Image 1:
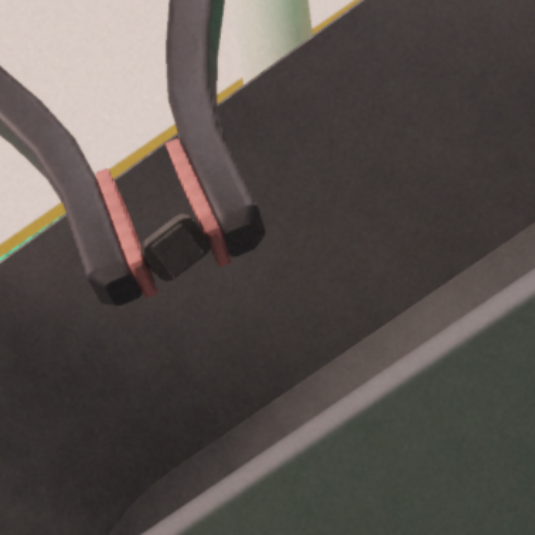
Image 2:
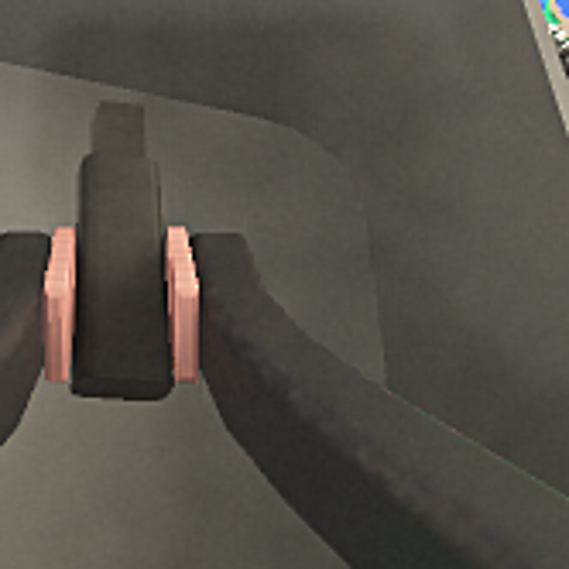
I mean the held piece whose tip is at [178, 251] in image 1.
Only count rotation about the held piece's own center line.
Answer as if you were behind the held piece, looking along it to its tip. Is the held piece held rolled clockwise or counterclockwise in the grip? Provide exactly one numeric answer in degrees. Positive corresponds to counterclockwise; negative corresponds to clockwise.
-14
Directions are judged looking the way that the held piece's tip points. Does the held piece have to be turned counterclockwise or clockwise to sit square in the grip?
counterclockwise
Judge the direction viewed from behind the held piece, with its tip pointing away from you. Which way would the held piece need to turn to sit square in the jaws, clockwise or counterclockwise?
counterclockwise
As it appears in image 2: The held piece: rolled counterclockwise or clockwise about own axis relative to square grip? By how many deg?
14 degrees clockwise
